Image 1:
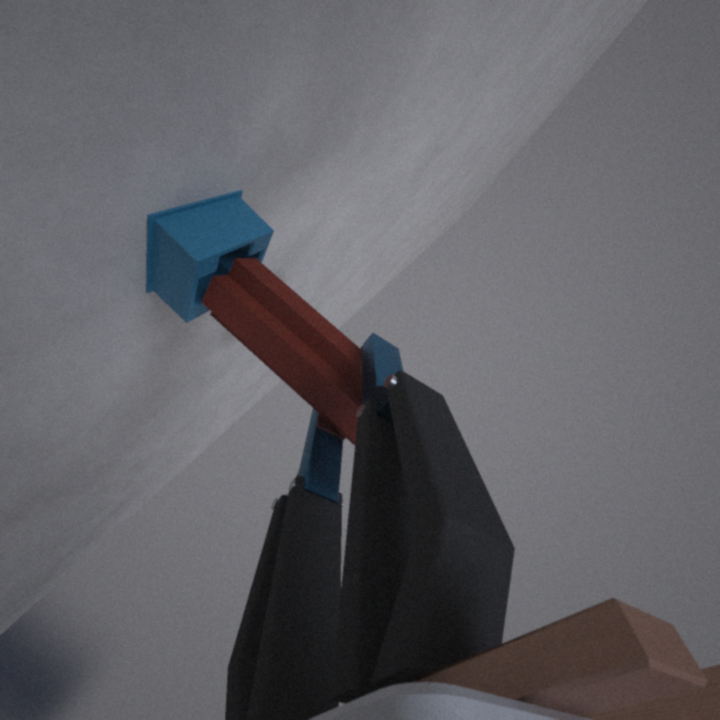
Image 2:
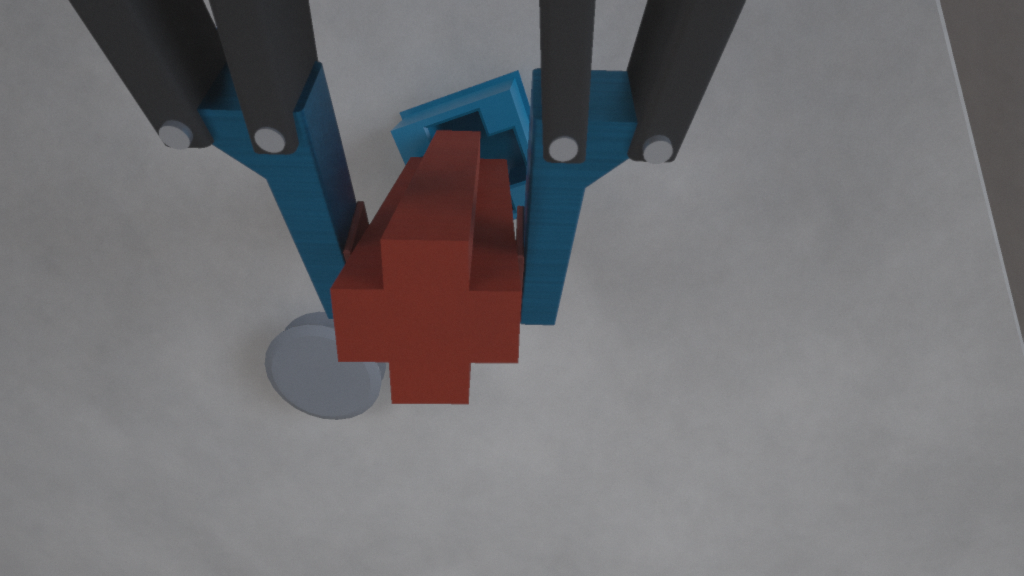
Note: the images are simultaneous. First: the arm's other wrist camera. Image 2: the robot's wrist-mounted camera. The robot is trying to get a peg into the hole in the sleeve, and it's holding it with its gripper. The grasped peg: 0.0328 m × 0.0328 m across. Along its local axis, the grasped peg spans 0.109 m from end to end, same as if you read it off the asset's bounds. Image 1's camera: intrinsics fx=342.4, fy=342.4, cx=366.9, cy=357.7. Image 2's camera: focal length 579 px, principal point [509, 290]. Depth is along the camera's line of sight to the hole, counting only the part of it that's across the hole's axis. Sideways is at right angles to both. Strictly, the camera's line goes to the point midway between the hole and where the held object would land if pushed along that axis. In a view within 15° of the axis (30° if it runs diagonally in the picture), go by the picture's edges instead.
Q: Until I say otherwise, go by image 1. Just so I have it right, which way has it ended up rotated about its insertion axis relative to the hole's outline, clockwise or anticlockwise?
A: Clockwise
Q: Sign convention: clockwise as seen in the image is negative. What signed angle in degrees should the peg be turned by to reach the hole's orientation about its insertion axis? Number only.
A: 21
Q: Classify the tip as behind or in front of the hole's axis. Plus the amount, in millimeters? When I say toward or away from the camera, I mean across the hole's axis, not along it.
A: behind, 4.2 mm
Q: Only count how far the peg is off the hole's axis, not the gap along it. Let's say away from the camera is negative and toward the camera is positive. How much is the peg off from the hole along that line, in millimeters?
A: -4.2 mm
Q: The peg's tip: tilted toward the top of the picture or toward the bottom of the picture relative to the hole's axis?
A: down
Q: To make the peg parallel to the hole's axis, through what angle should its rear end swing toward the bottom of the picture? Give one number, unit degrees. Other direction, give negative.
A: +3
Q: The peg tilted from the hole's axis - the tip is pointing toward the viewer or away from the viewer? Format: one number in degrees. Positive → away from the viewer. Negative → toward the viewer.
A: +7
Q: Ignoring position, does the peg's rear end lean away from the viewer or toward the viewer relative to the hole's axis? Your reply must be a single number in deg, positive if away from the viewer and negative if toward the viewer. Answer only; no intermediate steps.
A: -7
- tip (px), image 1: [232, 286]
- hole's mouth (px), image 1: [230, 277]
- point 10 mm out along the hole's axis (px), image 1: [245, 291]
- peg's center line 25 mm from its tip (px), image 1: [269, 319]
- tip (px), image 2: [458, 179]
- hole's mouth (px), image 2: [471, 171]
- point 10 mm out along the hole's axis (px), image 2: [467, 180]
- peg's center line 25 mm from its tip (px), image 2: [454, 198]
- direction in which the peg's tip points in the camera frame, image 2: [-0.03, -0.42, 0.91]
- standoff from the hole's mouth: 2.4 mm
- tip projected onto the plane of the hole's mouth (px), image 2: [460, 176]
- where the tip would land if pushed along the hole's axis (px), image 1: [229, 282]
